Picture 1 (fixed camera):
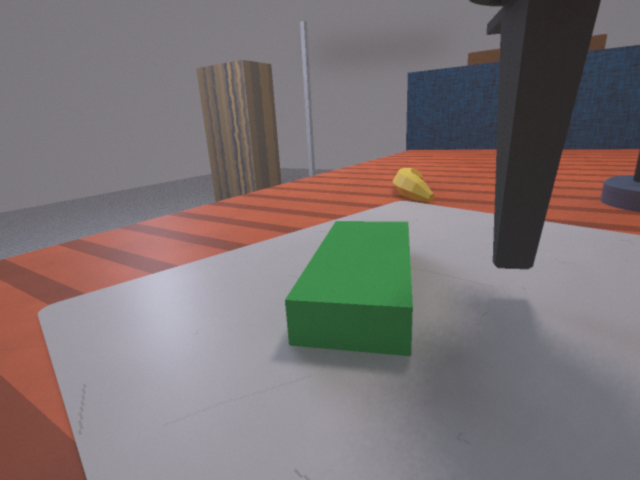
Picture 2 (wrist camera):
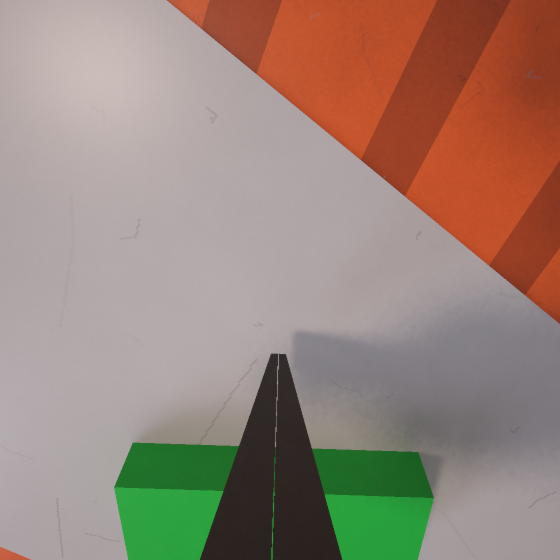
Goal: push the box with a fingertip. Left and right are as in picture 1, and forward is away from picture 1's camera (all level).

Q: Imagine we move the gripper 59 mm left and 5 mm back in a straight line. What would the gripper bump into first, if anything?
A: The box
